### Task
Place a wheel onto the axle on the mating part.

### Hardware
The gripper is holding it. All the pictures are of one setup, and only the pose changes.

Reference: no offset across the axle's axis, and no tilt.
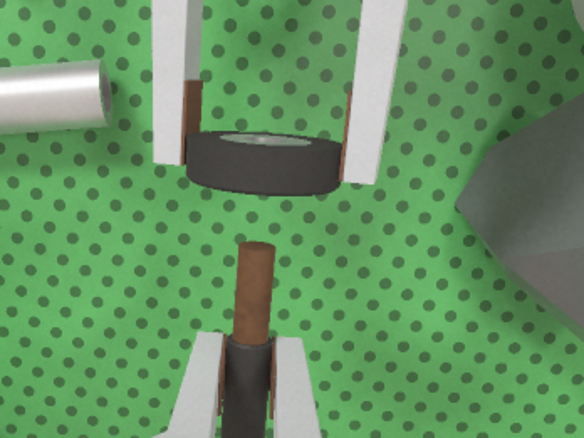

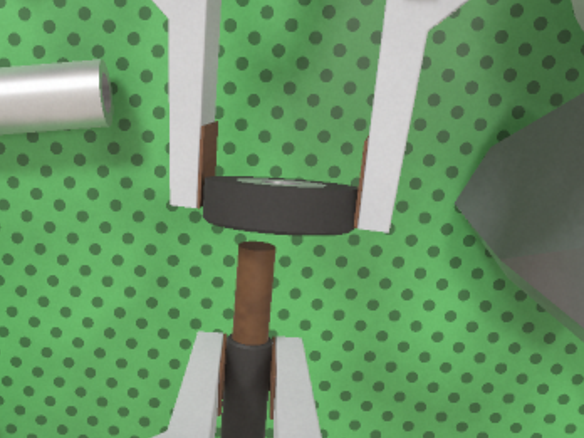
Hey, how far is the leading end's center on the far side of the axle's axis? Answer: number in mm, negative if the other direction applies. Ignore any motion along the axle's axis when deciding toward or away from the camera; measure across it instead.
-0.3
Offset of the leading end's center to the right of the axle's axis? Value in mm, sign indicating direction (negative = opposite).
4.4
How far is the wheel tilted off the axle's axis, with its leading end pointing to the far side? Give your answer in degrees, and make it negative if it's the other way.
-6
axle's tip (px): [257, 245]
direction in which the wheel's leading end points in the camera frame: [-0.06, 0.98, 0.18]
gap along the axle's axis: 5.6 mm

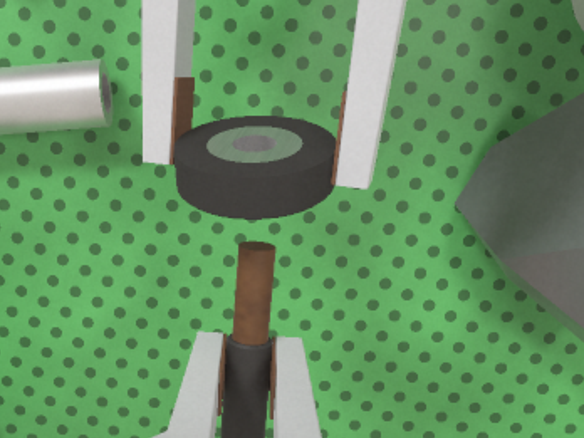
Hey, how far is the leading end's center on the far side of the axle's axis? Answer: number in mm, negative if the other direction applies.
-3.6
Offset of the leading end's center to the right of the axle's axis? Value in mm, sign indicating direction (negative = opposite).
-1.6
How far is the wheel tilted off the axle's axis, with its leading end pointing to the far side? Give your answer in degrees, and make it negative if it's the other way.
16
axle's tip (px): [257, 245]
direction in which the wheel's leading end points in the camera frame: [0.05, 0.86, 0.52]
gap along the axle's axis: 15.1 mm

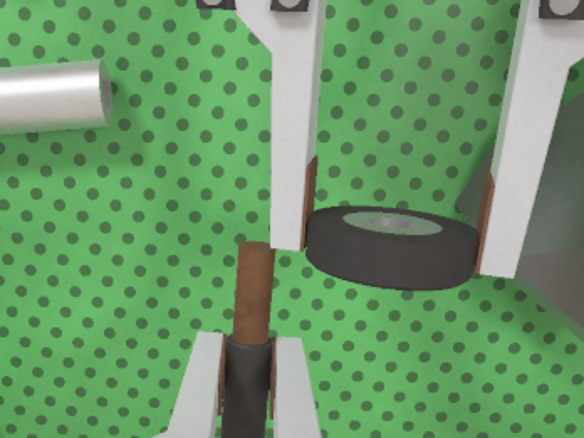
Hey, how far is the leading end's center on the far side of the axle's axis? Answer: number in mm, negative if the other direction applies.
-6.5
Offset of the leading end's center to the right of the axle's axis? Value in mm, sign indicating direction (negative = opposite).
28.8
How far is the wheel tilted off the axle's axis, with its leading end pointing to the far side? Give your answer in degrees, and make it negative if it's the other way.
0
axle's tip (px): [257, 245]
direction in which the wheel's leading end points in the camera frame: [-0.05, 0.96, 0.27]
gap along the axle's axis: 0.2 mm

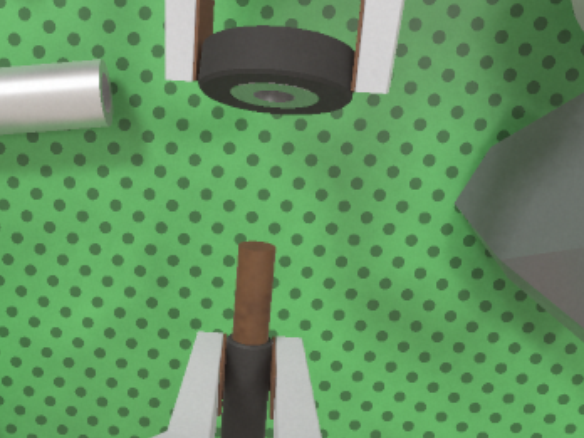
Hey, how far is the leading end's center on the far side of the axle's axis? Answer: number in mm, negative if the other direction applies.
5.2
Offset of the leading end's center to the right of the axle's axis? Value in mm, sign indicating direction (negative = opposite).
1.2
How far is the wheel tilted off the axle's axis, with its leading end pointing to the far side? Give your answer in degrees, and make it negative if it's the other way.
-17
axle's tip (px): [257, 245]
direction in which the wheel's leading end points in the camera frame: [-0.11, 0.99, -0.02]
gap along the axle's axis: 33.9 mm

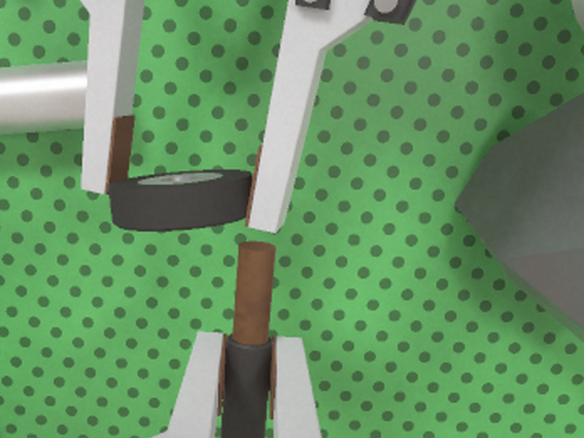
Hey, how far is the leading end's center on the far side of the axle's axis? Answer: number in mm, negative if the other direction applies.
9.0
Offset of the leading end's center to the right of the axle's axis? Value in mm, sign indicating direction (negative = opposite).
-18.0
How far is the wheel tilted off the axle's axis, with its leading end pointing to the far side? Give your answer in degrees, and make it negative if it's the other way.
-3
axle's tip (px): [257, 245]
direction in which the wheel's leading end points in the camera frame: [0.08, 0.97, 0.22]
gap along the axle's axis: 3.6 mm

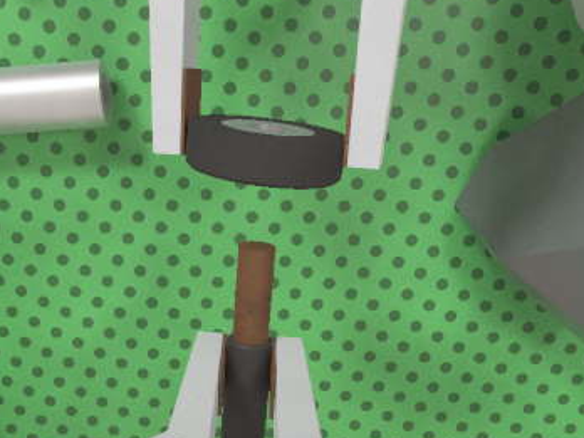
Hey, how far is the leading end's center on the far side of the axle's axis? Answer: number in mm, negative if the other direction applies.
-1.6
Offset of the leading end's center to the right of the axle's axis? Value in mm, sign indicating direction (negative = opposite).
-0.2
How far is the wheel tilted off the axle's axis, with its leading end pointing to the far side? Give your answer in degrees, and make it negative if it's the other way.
3
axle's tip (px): [257, 245]
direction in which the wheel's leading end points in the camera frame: [-0.10, 0.94, 0.32]
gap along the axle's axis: 17.9 mm

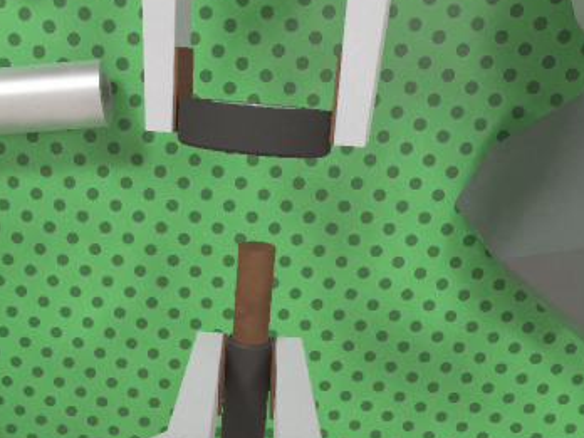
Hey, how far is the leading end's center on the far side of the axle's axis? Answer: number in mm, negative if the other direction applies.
2.5
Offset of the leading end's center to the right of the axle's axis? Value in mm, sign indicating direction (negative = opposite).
-2.6
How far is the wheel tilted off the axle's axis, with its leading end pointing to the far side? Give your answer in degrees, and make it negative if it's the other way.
-1
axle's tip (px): [257, 245]
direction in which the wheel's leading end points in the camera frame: [-0.09, 0.97, 0.25]
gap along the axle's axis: 22.3 mm
